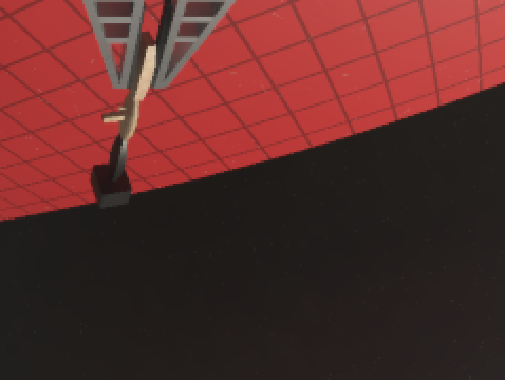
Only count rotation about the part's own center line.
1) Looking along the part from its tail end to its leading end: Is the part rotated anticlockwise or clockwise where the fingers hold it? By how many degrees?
12° anticlockwise
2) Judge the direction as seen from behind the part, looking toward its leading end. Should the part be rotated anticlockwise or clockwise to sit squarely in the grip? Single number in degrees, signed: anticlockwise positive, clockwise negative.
-12
